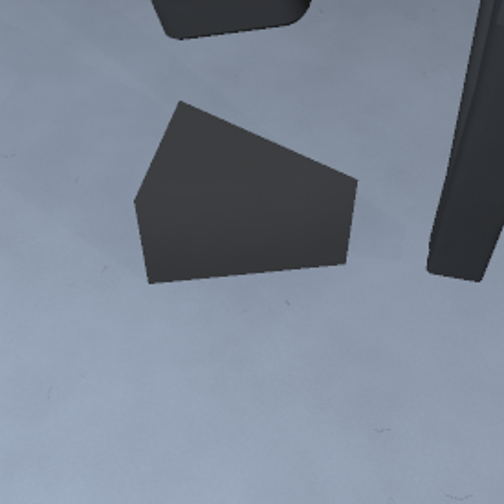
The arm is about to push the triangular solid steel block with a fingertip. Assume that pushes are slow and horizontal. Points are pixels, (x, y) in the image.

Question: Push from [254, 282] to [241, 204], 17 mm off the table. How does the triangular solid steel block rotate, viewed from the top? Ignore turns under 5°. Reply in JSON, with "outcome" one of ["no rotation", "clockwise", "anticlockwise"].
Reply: {"outcome": "anticlockwise"}

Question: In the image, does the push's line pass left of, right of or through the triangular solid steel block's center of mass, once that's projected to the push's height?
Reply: Right of it

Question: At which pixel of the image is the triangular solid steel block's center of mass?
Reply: [224, 203]

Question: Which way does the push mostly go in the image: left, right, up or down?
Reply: up
